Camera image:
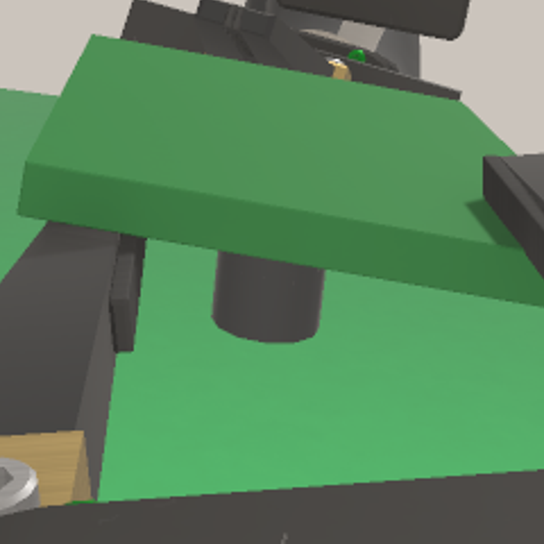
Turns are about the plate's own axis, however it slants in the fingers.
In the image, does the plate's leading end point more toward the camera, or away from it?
away
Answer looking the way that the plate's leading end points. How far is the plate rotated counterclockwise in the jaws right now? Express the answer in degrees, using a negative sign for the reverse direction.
-15
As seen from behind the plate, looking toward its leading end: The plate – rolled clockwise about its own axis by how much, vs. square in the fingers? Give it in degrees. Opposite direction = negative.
15
